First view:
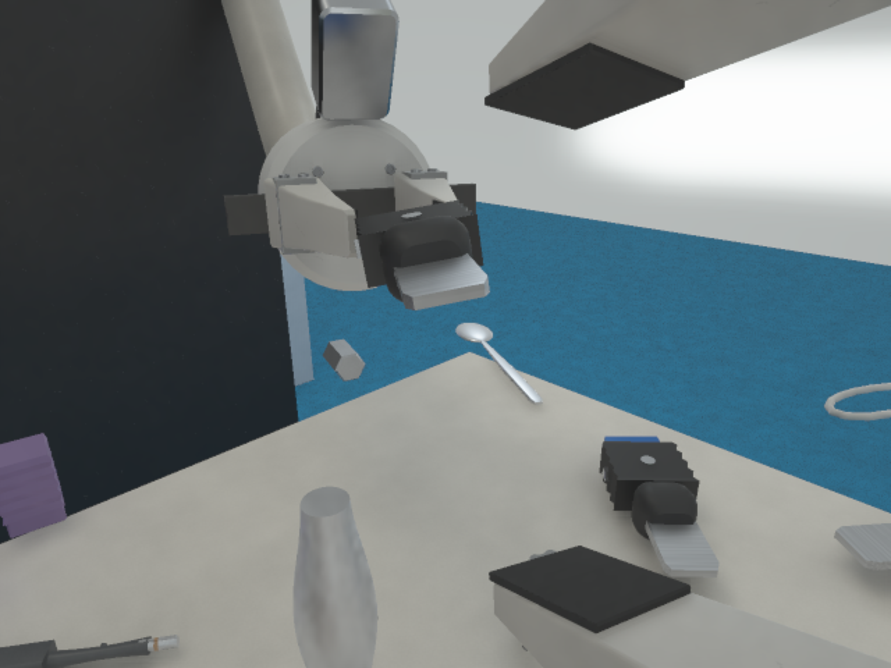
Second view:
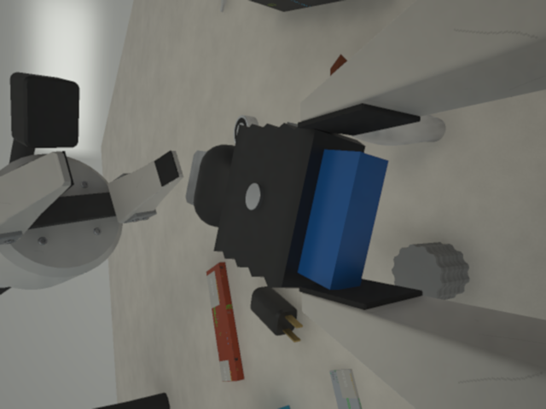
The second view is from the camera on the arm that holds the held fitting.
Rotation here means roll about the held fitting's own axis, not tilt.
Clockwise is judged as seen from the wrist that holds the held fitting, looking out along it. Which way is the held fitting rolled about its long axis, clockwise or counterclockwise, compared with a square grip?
Clockwise
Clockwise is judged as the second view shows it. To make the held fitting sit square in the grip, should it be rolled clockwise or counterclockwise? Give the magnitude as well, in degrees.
Counterclockwise, 8°
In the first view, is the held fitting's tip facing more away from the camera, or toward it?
Toward
